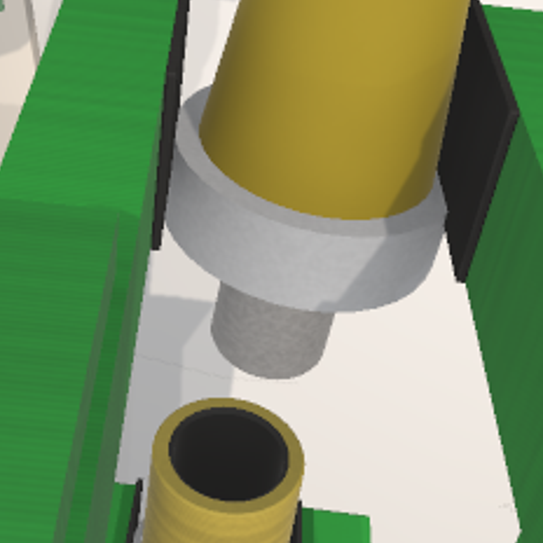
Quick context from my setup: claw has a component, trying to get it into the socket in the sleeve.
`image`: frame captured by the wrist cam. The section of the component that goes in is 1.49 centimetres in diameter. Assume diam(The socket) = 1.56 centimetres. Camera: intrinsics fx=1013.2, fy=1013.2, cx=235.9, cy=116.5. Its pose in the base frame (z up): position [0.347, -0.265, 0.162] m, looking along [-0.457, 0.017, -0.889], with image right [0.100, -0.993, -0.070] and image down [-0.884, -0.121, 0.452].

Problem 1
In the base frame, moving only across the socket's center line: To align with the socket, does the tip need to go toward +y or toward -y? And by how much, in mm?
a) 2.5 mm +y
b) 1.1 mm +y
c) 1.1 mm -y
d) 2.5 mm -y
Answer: a
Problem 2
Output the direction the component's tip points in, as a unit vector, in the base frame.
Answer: [-1.00, 0.08, -0.05]
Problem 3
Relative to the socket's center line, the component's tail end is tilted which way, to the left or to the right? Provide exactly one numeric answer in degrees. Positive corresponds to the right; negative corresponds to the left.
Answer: 4
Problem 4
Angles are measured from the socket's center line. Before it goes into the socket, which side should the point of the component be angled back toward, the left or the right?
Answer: It should be angled back toward the right.
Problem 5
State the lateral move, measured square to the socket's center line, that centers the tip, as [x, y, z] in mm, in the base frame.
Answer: [0.1, 2.5, -0.1]
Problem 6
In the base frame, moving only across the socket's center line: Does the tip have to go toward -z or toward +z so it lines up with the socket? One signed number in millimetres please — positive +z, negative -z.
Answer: -0.1
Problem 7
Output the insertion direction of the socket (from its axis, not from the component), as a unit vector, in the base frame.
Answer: [-1.00, 0.02, -0.03]
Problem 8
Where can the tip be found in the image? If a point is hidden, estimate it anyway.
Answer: (266, 339)
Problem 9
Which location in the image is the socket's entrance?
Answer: (229, 451)
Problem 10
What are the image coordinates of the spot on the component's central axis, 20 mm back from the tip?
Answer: (299, 214)
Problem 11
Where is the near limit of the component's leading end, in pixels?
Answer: (260, 377)
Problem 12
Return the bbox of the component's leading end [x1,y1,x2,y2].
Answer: [212, 302, 320, 379]
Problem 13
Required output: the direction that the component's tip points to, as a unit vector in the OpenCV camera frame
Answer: [-0.18, 0.85, 0.50]
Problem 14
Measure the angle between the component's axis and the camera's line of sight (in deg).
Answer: 48
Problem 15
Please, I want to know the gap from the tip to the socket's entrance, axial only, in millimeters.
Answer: 21.2
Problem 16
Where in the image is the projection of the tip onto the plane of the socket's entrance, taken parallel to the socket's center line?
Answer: (246, 454)
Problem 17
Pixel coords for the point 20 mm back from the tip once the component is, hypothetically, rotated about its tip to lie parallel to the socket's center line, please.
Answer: (288, 211)
